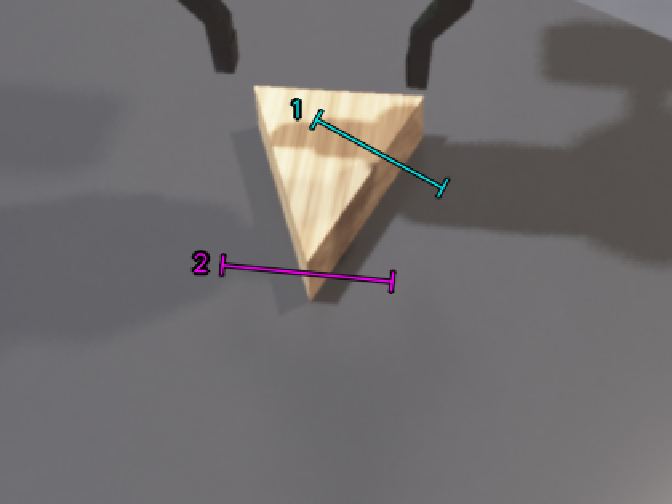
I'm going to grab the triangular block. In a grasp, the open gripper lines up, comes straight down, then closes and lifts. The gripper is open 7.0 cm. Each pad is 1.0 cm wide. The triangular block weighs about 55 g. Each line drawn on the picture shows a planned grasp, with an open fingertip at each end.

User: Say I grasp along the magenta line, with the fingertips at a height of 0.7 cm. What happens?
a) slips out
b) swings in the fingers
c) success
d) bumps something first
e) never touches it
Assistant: c
